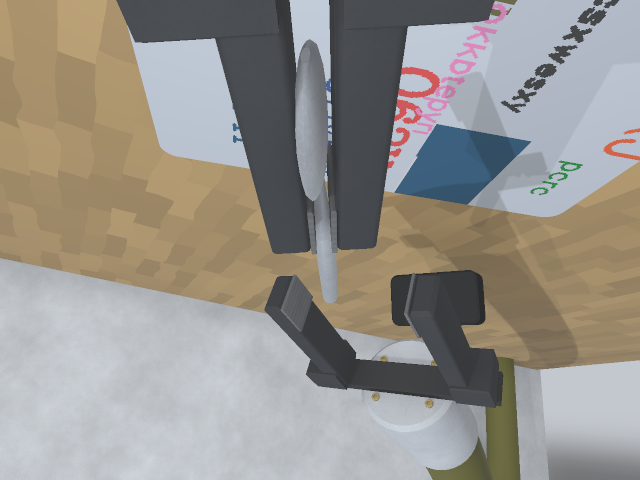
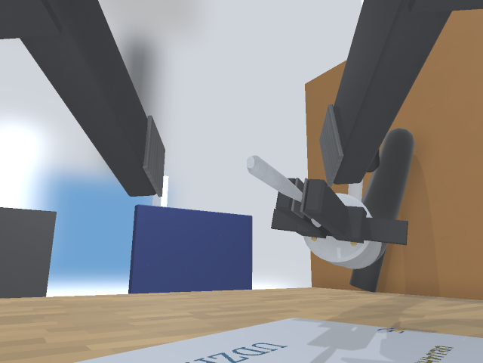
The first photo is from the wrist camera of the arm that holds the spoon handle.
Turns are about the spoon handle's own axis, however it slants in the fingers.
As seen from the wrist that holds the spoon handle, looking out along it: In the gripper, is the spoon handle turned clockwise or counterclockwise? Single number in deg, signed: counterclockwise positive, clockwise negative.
-8
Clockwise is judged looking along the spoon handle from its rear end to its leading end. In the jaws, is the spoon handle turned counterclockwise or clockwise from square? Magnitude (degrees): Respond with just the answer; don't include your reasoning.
8° clockwise
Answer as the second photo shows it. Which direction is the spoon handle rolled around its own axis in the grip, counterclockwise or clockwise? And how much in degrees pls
8° counterclockwise
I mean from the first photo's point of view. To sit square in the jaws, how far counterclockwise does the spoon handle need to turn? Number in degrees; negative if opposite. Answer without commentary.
+8
